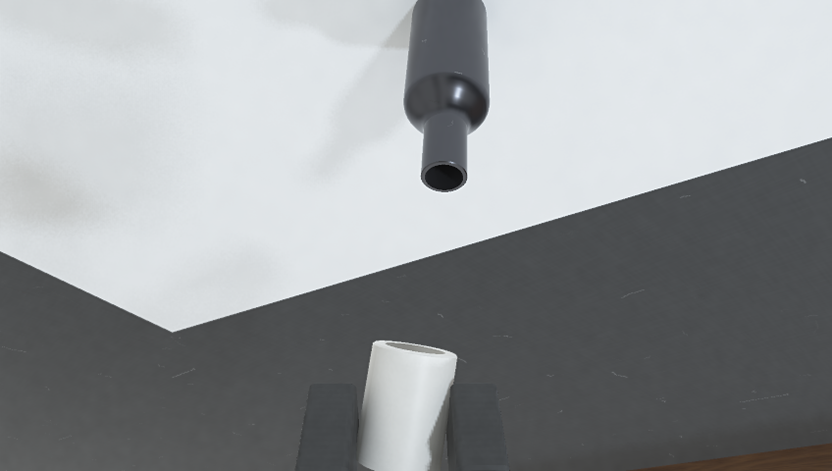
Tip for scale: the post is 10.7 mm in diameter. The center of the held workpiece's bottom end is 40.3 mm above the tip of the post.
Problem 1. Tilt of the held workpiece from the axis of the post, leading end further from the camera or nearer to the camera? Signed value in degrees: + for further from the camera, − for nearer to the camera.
-29
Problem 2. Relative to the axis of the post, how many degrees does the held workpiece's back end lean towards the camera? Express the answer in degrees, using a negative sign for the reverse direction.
-29
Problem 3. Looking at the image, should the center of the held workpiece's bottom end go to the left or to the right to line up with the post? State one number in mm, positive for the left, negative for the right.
-4.3
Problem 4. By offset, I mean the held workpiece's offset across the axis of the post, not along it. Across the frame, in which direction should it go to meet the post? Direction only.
right
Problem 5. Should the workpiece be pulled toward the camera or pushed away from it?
pulled
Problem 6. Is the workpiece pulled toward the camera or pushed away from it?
pushed
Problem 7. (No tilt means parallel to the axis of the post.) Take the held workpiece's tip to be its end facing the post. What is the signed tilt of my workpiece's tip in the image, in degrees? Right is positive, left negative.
6°
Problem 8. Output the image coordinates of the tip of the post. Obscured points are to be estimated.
(443, 177)
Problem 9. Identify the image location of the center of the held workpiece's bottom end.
(415, 348)
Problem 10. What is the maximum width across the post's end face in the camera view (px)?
47 px
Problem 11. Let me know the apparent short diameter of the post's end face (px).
31 px
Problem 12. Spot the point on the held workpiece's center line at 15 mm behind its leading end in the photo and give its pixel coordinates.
(402, 428)
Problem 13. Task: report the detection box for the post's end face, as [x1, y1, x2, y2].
[420, 161, 467, 192]
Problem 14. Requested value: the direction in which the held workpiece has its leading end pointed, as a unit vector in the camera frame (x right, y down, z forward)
[0.16, -0.98, 0.11]
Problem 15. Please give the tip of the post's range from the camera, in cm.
12.4 cm
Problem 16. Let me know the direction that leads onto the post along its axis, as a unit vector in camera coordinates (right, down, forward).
[0.05, -0.81, 0.58]
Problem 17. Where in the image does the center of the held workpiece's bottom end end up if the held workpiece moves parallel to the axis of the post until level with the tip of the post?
(425, 186)
